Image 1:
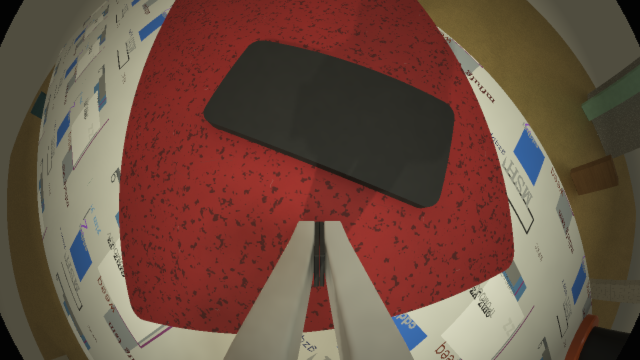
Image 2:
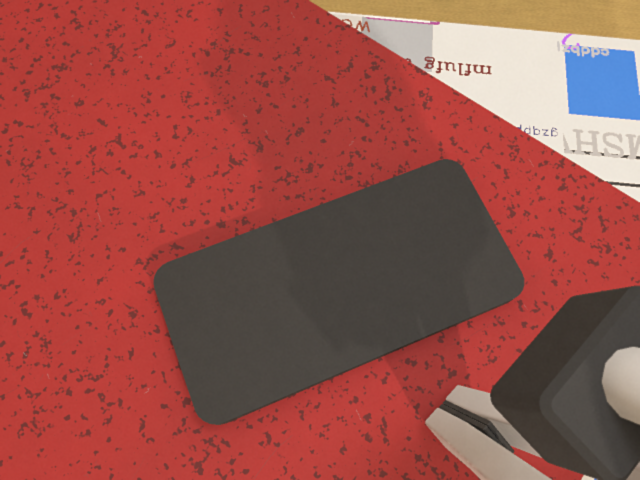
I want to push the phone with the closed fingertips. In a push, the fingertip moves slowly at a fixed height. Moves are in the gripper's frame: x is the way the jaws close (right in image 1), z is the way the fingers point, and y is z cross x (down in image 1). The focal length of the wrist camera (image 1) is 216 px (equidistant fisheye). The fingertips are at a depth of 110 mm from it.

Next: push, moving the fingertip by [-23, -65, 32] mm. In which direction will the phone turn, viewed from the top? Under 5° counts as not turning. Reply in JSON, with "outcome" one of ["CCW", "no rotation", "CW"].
{"outcome": "CW"}

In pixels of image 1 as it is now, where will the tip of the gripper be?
[282, 111]
